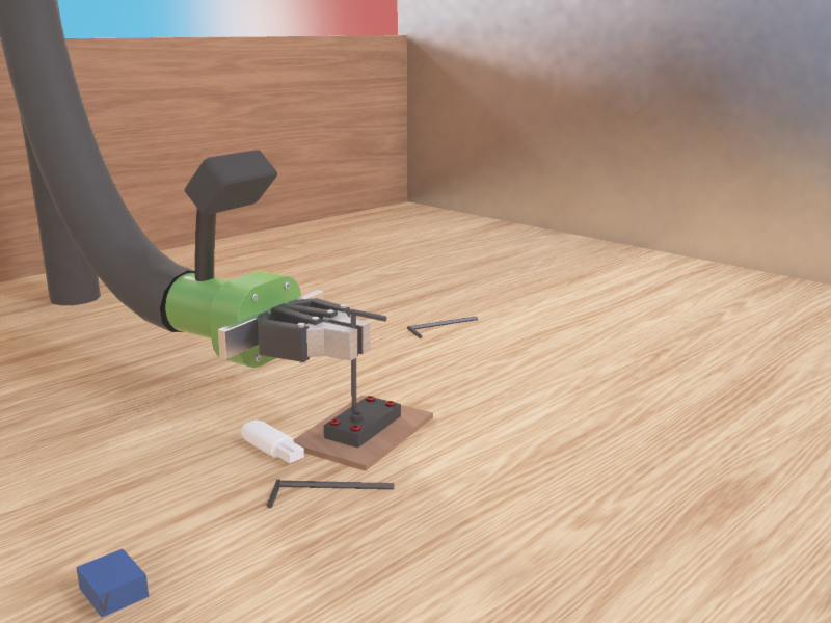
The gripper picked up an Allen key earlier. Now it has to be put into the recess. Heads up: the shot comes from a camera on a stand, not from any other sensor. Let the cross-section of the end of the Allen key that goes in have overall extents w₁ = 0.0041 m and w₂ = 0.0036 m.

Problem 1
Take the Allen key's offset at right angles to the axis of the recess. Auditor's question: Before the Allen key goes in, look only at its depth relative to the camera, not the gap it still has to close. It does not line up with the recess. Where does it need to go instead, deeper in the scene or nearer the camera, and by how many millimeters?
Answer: Nearer the camera, 3 mm
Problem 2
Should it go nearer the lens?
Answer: Yes
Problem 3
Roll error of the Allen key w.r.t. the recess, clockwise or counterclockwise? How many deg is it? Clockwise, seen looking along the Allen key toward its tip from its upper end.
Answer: Can't tell exactly from this view: somewhere between 59 deg clockwise and 20 deg counterclockwise. A closer look or another angle would help.
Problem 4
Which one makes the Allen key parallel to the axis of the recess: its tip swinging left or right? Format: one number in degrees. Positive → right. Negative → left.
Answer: 1
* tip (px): (354, 411)
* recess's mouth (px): (356, 413)
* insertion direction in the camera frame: [0.00, 0.95, 0.32]
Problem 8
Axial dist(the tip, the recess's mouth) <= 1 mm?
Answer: yes
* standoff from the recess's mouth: 0 mm
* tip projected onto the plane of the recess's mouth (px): (354, 411)
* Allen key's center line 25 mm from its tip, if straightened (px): (353, 377)
